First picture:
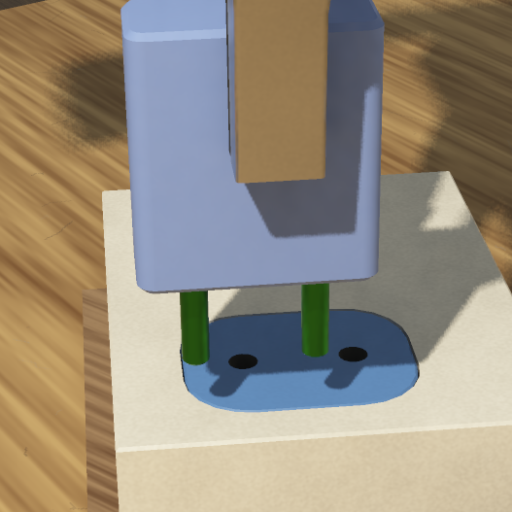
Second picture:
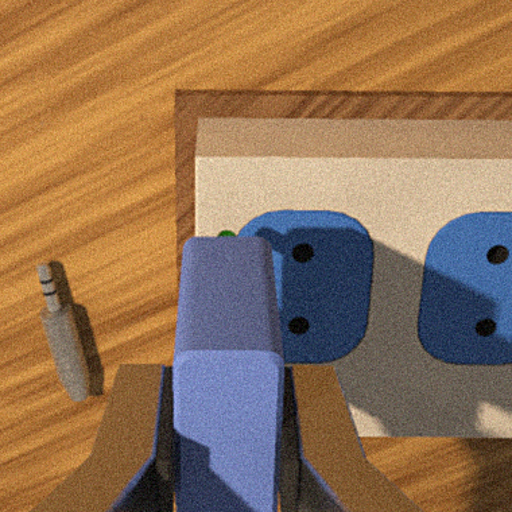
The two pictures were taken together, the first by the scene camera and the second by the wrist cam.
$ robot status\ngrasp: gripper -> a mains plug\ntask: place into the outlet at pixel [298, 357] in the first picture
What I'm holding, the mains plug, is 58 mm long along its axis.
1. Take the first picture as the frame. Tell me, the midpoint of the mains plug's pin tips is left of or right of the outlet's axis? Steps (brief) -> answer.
Tip at (255, 356), outlet at (298, 357)
Gap along the axis ≈ 11.3 mm
Pushed straight in, it lands at (256, 416)
Its miss has a component of 42.0 px left
Scale that way ≈ 6.0 px/mm
Offset = 42.0 / 6.0 = 7.0 mm
Answer: Left
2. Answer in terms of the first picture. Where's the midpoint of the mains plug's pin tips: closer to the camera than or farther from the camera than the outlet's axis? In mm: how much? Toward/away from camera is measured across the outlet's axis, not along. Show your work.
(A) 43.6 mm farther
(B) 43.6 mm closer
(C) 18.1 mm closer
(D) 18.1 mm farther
The first picture: tip at (255, 356), outlet at (298, 357)
The second picture: tip at (226, 278), outlet at (300, 290)
Let g be the gap along the axis, d the offset away from the first picture's camera, and s the offset to the right in the first picture
s ≈ -7.0 mm
In the first picture it looks 0.3 mm out along the axis: 0.86 g + 0.52 d + 0.01 s = 0.3
In the second picture it looks -15.3 mm across the axis (right is positive): 0.96 d - 0.29 s = -15.3
Solving: g = 11.3 mm, d = -18.1 mm
Answer: C
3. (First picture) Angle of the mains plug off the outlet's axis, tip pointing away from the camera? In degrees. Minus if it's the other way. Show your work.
Tip at (255, 356)
20 mm back along its center line: (254, 244)
If it were straight, that would be at (254, 244)
The difference has a component of 0.0 px farther from the camera
At about 2.98 px/mm, that's 0.0 / 2.98 = 0.0 mm
Its tail end leans asin(0.0 / 20) = 0° that way
Answer: 0
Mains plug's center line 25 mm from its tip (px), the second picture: (226, 341)
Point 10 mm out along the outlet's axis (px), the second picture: (304, 312)
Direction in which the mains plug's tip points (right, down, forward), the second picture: [0.01, -0.45, 0.89]
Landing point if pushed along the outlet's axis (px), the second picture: (226, 254)
